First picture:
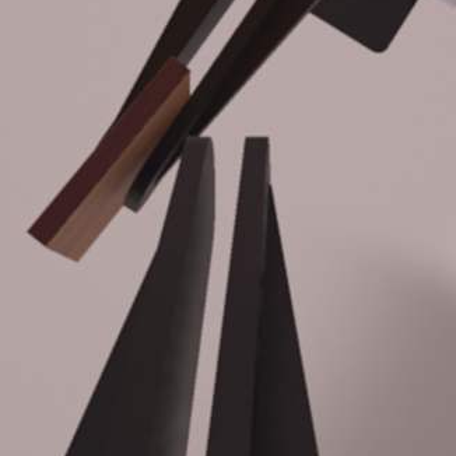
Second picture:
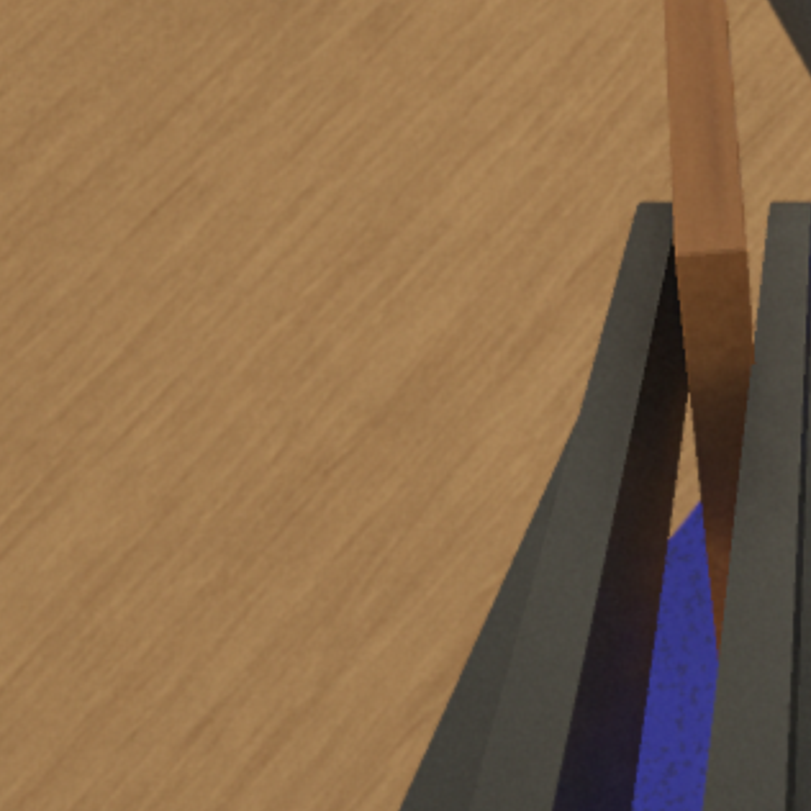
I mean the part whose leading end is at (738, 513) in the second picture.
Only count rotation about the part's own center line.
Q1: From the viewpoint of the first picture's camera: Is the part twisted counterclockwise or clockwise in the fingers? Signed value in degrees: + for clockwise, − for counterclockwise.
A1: 6
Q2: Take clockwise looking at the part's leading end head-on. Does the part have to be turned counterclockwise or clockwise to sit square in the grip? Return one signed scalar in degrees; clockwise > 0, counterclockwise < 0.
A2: -6
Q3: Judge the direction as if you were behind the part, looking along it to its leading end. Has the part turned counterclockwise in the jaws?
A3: yes
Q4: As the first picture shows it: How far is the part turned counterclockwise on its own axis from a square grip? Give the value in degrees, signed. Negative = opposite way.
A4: -6
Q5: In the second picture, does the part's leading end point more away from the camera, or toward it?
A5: away
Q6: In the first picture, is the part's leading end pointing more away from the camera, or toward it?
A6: toward
